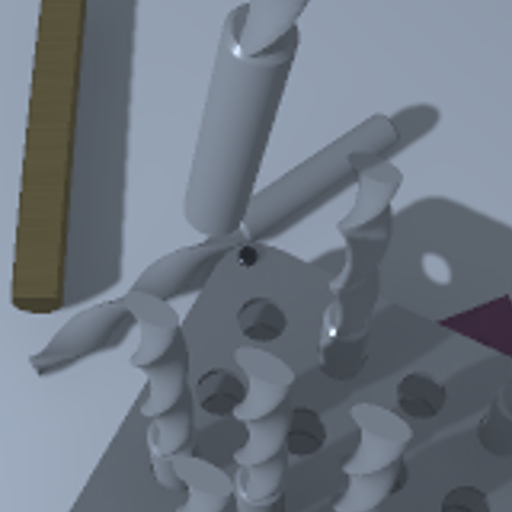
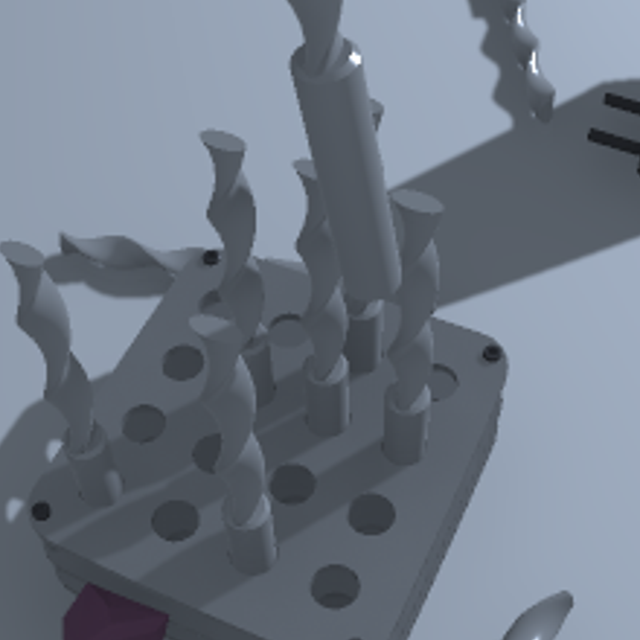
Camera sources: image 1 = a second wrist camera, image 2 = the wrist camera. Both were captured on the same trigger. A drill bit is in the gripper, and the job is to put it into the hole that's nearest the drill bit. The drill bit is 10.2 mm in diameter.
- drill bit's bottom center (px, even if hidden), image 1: (213, 211)
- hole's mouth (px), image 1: (220, 391)
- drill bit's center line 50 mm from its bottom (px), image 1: (260, 36)
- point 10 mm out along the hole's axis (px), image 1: (220, 376)
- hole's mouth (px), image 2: (371, 514)
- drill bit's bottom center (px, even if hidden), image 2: (373, 281)
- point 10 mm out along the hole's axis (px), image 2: (371, 493)
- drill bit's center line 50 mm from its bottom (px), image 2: (325, 62)
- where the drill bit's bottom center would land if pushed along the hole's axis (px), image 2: (370, 514)
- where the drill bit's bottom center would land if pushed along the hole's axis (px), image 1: (221, 391)
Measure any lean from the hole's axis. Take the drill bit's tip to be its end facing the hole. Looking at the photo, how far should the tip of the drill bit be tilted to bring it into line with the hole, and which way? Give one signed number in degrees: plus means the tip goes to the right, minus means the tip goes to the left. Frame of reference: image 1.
8°
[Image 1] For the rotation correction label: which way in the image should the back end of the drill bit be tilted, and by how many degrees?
Left, 8°
